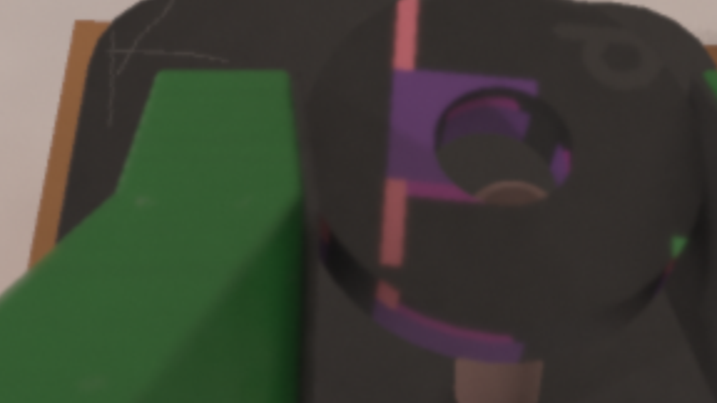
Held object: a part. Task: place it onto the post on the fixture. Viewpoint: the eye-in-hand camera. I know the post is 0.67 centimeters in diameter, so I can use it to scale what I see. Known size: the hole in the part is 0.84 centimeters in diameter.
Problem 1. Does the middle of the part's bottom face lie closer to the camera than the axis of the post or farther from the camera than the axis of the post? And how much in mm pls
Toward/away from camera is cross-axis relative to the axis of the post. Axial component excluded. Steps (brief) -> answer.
Leading end at [490, 189], post at [513, 215]
Gap along the axis ≈ 10.9 mm
Pushed straight on, it lands at [484, 273]
Its miss has a component of 61.0 px closer to the camera
Scale that way ≈ 12.68 px/mm
Offset = 61.0 / 12.68 = 4.8 mm
Answer: 4.8 mm closer
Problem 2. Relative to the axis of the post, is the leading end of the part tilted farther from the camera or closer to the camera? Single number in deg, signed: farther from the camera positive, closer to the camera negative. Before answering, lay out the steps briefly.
Leading end at [490, 189]
10 mm back along its center line: [514, 104]
If it were straight, that would be at [496, 99]
The difference has a component of 2.8 px closer to the camera
At about 14.21 px/mm, that's 2.8 / 14.21 = 0.2 mm
Its top leans asin(0.2 / 10) = 1° that way, so its leading end points farther from the camera
Answer: 1
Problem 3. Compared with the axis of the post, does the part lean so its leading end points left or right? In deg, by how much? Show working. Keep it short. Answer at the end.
Leading end at [490, 189]
10 mm back along its center line: [514, 104]
If it were straight, that would be at [496, 99]
The difference has a component of 18.0 px right
At about 17.45 px/mm, that's 18.0 / 17.45 = 1.0 mm
Its top leans asin(1.0 / 10) = 6° that way, so its leading end points left
Answer: 6° left
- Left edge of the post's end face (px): [478, 212]
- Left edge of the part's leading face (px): [299, 163]
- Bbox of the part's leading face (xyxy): [298, 31, 682, 365]
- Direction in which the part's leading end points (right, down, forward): [0.00, 0.51, 0.86]
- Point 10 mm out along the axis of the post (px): [520, 135]
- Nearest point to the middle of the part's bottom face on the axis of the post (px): [521, 127]
